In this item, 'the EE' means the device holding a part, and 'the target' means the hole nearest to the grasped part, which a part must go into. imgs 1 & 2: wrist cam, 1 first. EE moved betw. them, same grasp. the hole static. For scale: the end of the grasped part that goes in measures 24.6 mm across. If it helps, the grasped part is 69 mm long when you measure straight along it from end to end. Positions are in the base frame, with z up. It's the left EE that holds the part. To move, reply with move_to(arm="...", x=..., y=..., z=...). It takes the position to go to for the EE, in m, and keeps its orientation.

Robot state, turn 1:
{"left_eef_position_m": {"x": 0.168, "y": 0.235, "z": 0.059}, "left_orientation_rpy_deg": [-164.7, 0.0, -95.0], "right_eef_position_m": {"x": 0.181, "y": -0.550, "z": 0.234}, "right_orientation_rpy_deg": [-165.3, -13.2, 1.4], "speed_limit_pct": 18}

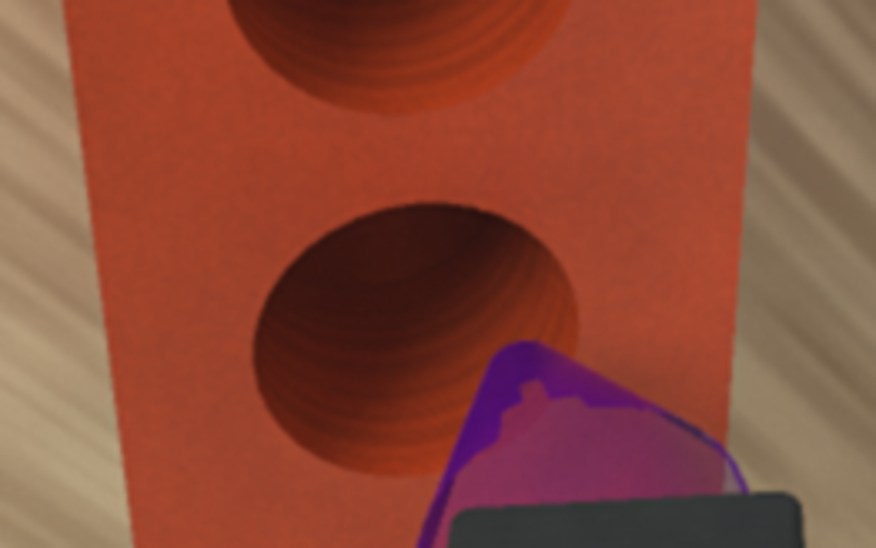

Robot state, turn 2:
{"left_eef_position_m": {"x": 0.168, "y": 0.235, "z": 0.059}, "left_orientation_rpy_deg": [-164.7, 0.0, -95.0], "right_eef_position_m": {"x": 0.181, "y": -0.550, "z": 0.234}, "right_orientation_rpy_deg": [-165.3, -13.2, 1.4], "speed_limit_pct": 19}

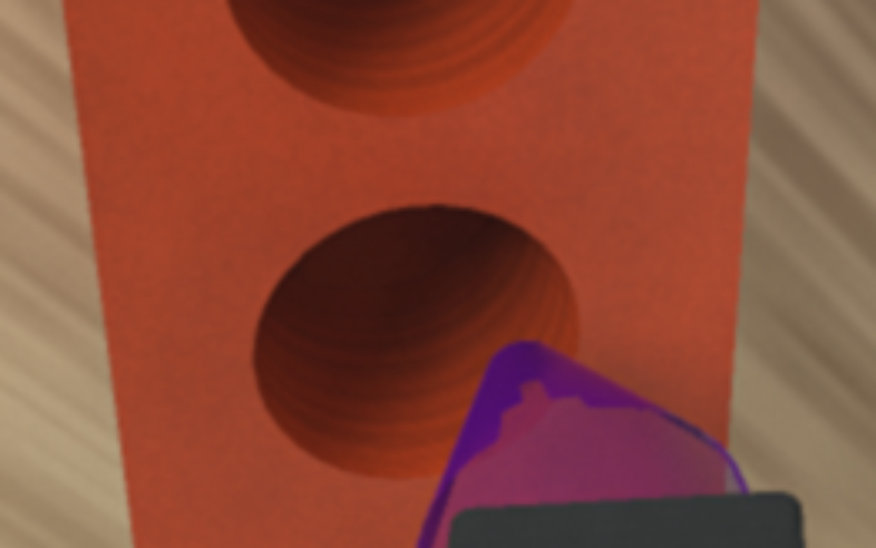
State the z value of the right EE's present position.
0.234 m

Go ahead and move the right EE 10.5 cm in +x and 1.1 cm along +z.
move_to(arm="right", x=0.286, y=-0.550, z=0.245)
